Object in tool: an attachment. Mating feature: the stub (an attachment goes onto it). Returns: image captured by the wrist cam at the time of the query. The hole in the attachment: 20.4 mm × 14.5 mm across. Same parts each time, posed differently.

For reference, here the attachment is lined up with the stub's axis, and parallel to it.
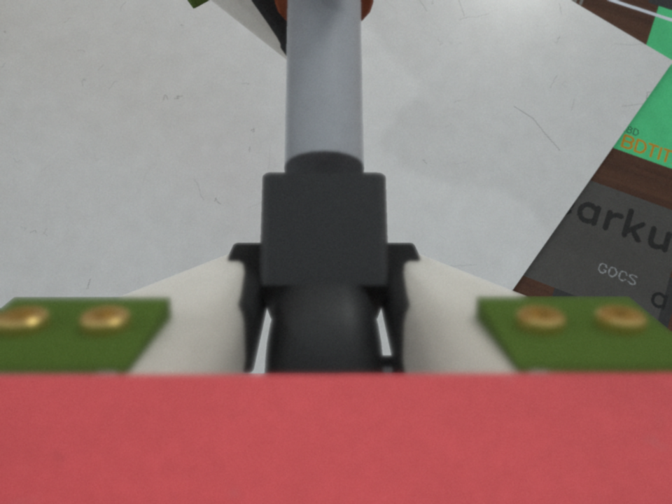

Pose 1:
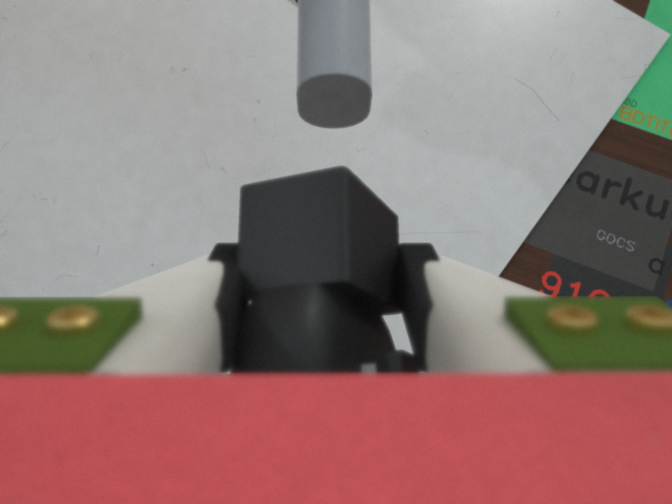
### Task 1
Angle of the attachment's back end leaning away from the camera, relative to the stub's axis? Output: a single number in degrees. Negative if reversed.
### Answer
0

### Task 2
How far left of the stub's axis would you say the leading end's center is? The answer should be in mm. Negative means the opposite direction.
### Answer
2

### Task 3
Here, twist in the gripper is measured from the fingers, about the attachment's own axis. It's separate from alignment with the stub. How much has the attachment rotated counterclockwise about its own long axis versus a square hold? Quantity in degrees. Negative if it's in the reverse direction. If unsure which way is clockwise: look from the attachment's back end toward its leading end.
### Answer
25

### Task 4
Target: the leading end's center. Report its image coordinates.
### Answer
[323, 202]

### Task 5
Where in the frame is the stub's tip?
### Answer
[334, 103]

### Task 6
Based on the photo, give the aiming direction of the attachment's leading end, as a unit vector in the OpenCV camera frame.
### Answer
[-0.01, -0.95, 0.30]

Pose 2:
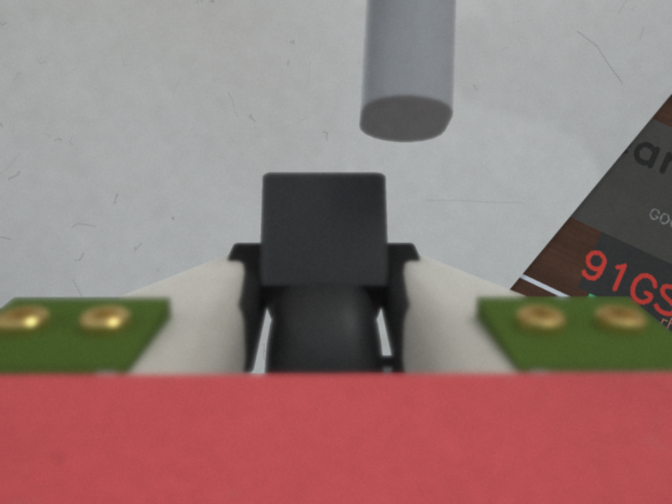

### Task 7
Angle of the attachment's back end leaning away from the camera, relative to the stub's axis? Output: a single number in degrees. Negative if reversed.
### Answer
-8

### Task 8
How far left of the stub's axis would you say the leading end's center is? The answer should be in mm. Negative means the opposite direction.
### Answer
12

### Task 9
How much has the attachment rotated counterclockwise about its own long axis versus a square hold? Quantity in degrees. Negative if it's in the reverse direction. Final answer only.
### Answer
0

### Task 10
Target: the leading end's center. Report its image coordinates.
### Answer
[324, 202]

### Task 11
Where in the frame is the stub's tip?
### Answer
[404, 120]

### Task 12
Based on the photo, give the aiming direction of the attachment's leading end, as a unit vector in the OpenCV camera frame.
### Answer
[-0.01, -0.95, 0.30]
